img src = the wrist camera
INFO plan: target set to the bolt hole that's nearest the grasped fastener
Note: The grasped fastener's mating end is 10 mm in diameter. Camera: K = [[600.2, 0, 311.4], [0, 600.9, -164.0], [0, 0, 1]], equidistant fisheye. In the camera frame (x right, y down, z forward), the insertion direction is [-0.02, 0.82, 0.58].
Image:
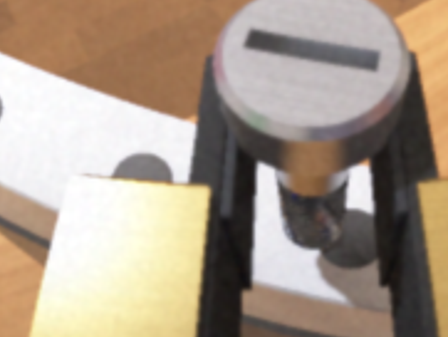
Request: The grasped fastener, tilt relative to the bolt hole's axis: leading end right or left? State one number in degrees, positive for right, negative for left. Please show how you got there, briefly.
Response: Leading end at x=313, y=223
30 mm back along its center line: x=312, y=139
If it were straight, that would be at x=317, y=147
The difference has a component of 7.0 px left
At about 8.52 px/mm, that's 7.0 / 8.52 = 0.8 mm
Its back end leans asin(0.8 / 30) = 2° that way, so its leading end points right
=> 2

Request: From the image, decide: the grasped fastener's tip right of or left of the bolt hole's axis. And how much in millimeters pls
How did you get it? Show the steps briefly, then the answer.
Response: Leading end at x=313, y=223, bolt hole at x=351, y=238
Gap along the axis ≈ 7.0 mm
Pushed straight in, it lands at x=312, y=235
Its miss has a component of 38.9 px left
Scale that way ≈ 5.98 px/mm
Offset = 38.9 / 5.98 = 6.5 mm
=> Left, 6.5 mm

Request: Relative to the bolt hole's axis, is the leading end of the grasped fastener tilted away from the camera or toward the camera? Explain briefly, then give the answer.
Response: If it were straight, the grasped fastener would be seen about 18° from end-on
It's seen about 20° from end-on
Its back end leans 20 - 18 = 2° away from the camera, so its leading end points toward the camera
=> Toward

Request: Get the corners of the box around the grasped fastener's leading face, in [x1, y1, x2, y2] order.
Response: [282, 197, 343, 250]

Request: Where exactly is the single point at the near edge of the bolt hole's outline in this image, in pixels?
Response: x=346, y=269

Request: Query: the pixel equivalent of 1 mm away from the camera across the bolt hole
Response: 5.3

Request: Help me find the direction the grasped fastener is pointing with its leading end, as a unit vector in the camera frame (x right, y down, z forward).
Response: [0.00, 0.84, 0.54]

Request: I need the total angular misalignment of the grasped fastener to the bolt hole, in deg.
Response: 3 deg
